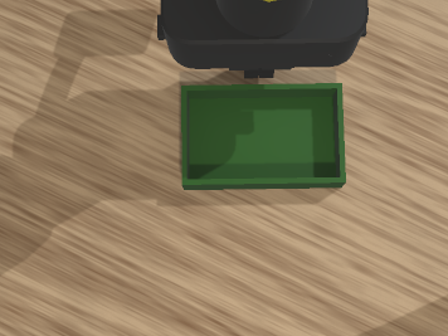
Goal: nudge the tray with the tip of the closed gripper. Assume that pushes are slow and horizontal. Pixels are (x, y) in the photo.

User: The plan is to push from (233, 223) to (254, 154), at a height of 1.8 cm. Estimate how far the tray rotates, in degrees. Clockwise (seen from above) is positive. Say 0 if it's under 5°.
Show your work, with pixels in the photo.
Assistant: In the photo, it goes mostly up.
The center of mass is at (262, 138).
The push's line passes through the center of mass.
Pushing up, through the center of mass, slides it with almost no turn.
Answer: 0
